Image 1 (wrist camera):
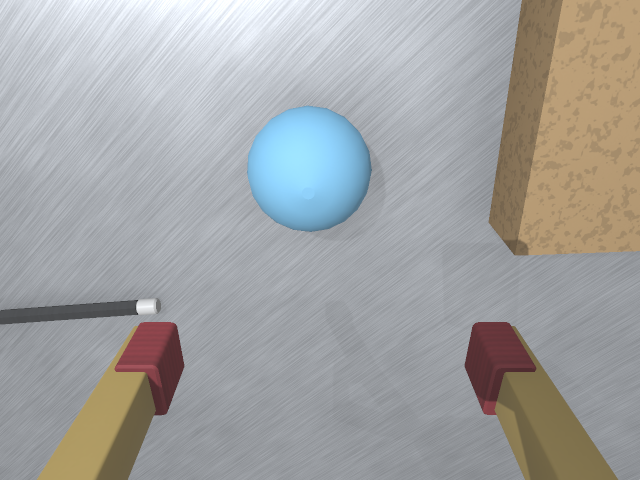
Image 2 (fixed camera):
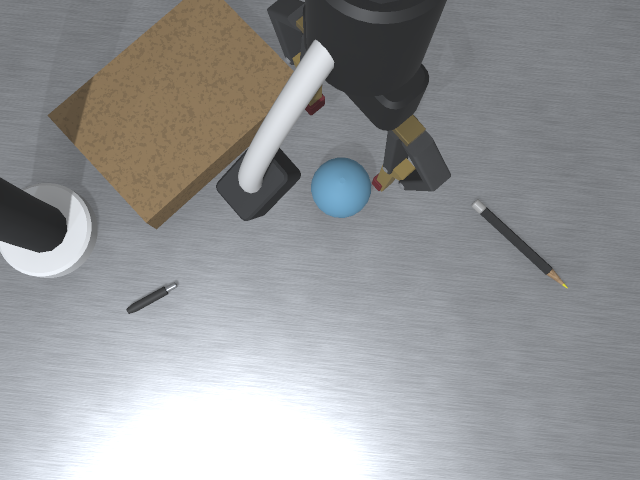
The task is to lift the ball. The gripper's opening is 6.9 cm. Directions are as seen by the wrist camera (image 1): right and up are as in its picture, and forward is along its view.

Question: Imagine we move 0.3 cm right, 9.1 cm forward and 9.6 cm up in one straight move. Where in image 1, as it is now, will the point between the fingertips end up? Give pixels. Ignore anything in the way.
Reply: [329, 82]

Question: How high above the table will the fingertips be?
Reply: 1.6 cm

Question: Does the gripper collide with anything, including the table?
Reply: No

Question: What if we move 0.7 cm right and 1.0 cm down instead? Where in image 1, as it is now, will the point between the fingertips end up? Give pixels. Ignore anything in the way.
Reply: [353, 386]

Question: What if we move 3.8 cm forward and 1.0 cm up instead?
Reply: [323, 287]

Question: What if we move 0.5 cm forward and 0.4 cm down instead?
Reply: [324, 356]

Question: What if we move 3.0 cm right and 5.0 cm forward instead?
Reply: [406, 311]

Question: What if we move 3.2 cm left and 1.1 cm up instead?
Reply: [193, 300]

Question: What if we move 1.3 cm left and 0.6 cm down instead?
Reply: [270, 368]

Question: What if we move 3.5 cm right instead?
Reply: [470, 343]
